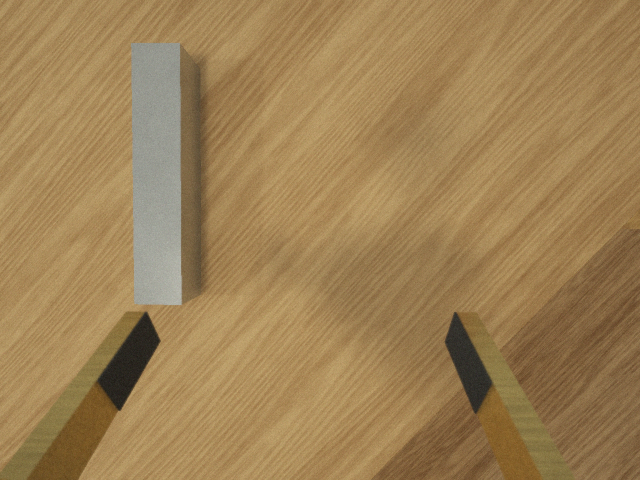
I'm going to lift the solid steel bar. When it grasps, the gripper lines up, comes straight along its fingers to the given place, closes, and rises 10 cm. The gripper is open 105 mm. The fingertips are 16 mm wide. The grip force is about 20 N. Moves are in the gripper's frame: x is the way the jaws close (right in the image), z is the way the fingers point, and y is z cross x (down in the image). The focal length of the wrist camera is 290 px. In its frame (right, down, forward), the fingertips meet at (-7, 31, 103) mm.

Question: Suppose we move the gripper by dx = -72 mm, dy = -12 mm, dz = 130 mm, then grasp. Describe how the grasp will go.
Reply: It's held firmly, and lifts cleanly.
